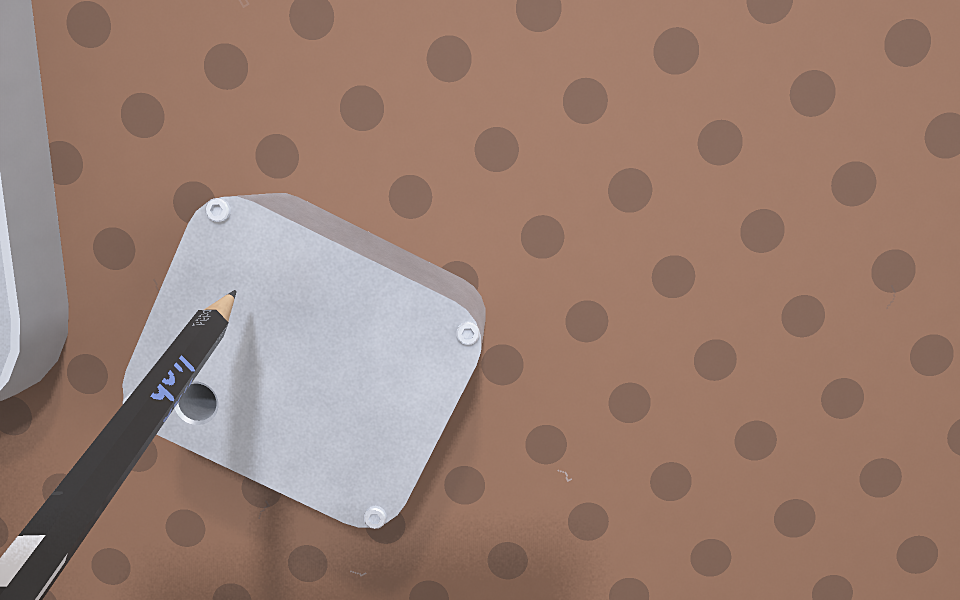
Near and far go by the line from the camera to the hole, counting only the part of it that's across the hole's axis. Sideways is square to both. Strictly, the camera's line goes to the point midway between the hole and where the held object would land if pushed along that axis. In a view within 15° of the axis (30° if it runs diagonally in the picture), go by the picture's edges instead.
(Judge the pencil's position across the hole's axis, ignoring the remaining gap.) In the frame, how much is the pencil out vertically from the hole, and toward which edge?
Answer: 18 mm, toward the top edge
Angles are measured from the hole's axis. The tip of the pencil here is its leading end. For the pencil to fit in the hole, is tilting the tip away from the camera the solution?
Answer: Yes
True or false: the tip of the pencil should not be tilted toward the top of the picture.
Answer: True
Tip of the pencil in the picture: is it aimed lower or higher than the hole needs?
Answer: higher
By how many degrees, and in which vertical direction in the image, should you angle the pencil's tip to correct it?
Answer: 15° down
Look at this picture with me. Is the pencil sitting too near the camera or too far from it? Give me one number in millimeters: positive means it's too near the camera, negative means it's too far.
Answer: +30 mm
